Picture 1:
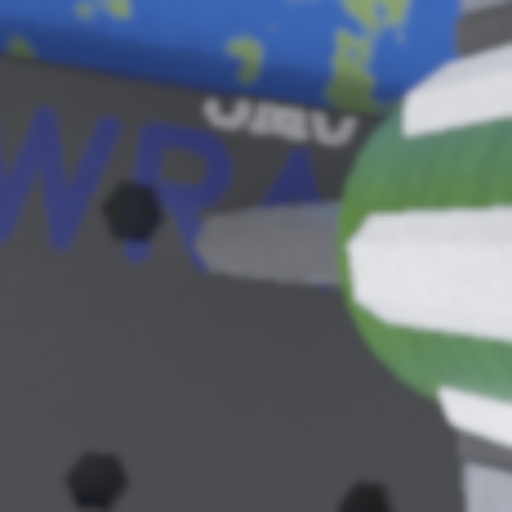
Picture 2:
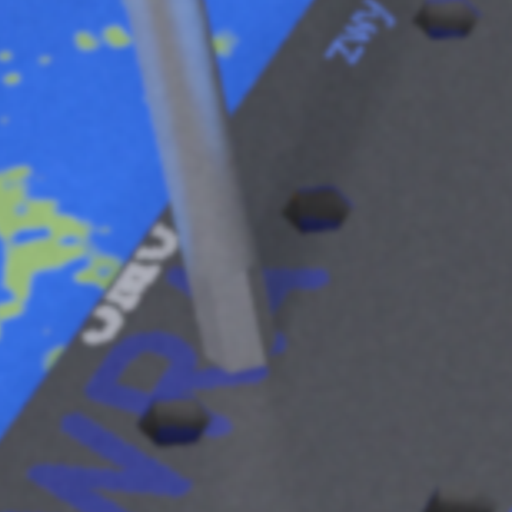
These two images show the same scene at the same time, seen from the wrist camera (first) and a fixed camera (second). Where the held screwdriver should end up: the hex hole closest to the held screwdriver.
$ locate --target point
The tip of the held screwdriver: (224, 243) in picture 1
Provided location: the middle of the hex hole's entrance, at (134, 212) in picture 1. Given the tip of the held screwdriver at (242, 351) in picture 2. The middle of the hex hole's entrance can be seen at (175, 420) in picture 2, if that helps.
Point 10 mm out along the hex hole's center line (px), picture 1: (148, 218)
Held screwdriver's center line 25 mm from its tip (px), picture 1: (279, 243)
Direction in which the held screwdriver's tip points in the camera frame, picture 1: [-0.33, -0.07, 0.94]
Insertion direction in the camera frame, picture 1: [-0.31, -0.13, 0.94]
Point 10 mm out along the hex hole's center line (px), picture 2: (159, 326)
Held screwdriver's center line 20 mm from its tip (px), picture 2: (198, 151)
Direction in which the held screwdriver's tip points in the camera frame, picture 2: [-0.01, 0.69, 0.72]
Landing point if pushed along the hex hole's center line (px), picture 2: (242, 353)
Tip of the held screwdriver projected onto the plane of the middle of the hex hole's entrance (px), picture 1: (224, 243)
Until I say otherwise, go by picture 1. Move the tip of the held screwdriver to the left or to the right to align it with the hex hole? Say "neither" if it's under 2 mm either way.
Left
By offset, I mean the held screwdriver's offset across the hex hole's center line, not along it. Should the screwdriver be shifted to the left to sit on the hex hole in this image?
Yes
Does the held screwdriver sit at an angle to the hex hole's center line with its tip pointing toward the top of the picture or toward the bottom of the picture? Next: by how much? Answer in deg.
3.6° down
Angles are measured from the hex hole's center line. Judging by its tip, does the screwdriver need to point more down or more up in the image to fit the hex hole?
up
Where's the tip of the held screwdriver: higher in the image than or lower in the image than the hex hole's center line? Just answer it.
Lower
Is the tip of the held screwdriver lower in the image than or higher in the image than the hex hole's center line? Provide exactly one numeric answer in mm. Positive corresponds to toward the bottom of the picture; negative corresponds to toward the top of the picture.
2.7
